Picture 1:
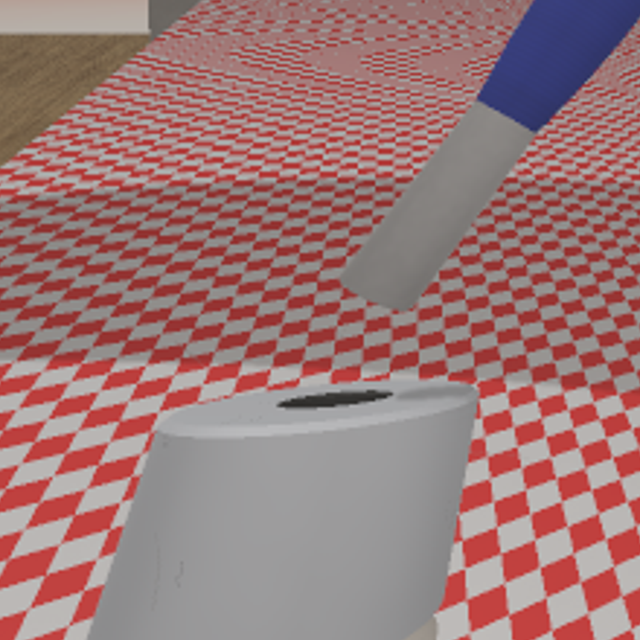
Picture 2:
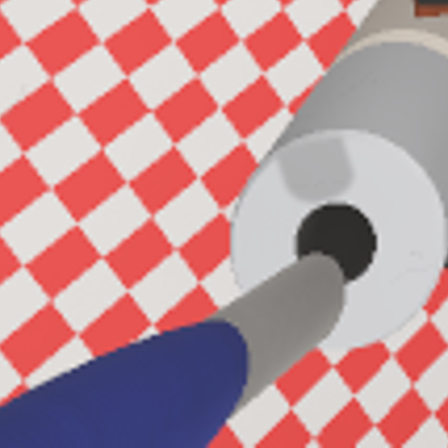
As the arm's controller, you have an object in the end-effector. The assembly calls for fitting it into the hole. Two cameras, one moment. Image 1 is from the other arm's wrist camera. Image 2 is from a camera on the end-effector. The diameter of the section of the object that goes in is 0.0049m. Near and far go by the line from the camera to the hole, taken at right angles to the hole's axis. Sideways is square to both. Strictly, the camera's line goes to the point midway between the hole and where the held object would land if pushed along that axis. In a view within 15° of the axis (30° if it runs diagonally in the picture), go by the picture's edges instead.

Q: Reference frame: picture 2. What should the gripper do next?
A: Tilt the object's back end 14° right and 23° away from the camera, pivoting on its tip. Move the object 2 mm away from the camera. Then slide it straight in.
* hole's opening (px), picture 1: (337, 398)
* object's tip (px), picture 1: (375, 293)
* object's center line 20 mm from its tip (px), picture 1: (565, 38)
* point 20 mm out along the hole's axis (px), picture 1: (414, 86)
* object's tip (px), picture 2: (310, 299)
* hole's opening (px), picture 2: (335, 244)
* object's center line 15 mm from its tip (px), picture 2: (183, 392)
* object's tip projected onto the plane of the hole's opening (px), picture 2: (349, 226)
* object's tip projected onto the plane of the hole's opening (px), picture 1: (349, 401)
